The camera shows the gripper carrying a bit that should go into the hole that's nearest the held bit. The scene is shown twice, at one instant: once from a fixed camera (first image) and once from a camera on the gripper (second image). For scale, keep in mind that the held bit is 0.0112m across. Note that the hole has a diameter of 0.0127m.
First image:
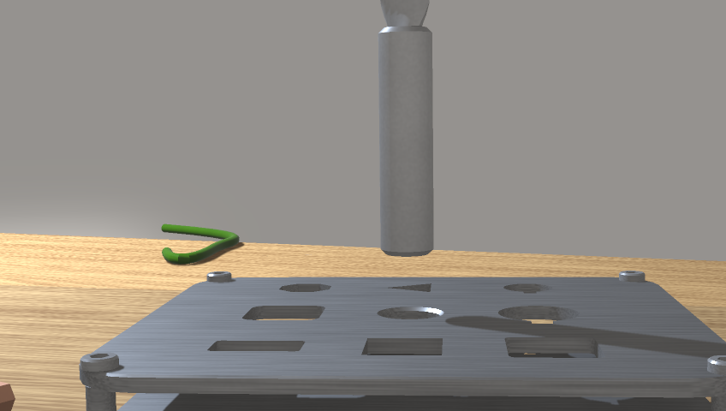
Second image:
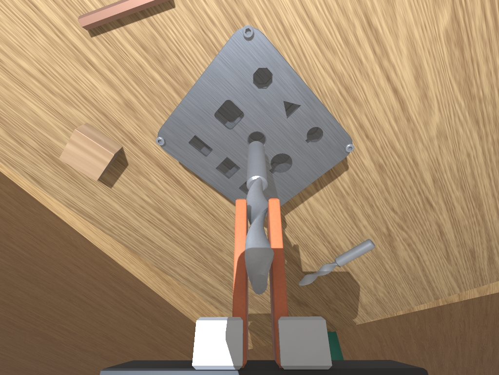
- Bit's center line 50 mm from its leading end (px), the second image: (257, 189)
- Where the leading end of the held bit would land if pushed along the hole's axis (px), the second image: (255, 140)

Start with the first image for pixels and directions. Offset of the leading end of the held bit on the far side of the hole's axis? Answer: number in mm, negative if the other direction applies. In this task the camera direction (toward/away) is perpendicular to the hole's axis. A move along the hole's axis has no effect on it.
-0.5
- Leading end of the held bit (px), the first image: (407, 253)
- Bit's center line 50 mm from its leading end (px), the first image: (404, 13)

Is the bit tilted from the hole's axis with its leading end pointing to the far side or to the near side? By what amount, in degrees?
0°
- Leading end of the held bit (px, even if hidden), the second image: (256, 147)

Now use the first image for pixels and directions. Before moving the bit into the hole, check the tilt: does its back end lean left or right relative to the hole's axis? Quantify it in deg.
0°

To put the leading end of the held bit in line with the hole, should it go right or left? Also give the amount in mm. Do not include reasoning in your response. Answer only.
Right, 0.5 mm

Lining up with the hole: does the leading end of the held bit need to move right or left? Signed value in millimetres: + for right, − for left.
0.5
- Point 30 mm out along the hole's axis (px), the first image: (408, 171)
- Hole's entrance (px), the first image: (410, 312)
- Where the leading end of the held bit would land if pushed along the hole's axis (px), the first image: (407, 313)
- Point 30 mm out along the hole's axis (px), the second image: (257, 159)
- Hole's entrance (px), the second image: (256, 140)

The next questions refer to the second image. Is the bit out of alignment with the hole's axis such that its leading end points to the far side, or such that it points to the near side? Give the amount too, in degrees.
0°

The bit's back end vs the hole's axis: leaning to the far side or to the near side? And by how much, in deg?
0°
